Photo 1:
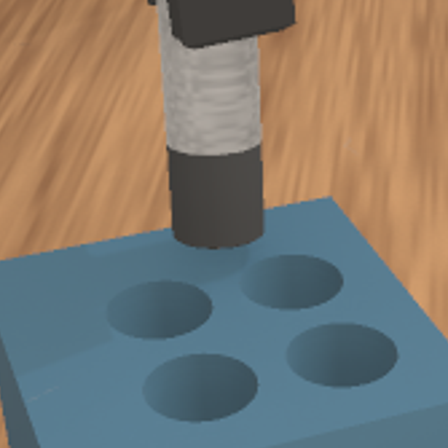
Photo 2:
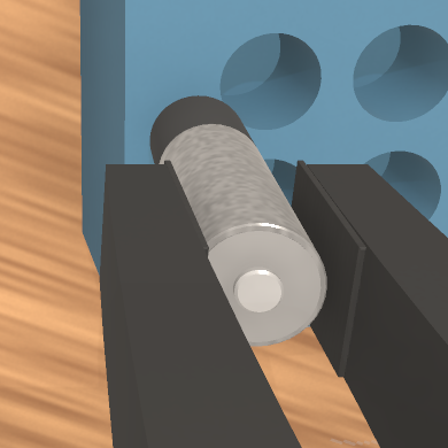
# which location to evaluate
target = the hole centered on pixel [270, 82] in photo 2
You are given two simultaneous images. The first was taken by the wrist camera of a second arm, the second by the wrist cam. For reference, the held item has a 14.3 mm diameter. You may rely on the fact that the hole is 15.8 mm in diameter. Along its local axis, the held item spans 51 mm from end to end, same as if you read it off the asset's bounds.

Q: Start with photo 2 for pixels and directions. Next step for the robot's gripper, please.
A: Tilt the held item's back end 9° right and 3° down in the image, pivoting on its leading end. Move the held item 11.8 mm right and 8.1 mm up in the image. Then slide it straight in.
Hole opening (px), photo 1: (291, 281)
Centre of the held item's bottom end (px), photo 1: (218, 233)
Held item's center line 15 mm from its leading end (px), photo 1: (213, 139)
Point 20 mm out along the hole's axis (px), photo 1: (288, 162)
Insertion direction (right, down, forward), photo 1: [0.01, 0.80, 0.60]
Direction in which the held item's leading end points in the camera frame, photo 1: [0.02, 0.89, 0.46]
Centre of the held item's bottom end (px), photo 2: (196, 139)
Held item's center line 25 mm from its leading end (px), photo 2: (221, 199)
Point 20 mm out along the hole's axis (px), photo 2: (323, 126)
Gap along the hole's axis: 3.3 mm
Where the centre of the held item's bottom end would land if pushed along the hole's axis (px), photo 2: (190, 132)
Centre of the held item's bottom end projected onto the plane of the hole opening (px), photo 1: (219, 252)

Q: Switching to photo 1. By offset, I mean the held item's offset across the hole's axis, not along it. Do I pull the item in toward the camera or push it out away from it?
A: Pull it in toward the camera, 9.4 mm.

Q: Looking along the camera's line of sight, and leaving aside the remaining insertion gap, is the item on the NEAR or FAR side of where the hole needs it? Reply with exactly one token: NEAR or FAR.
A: FAR
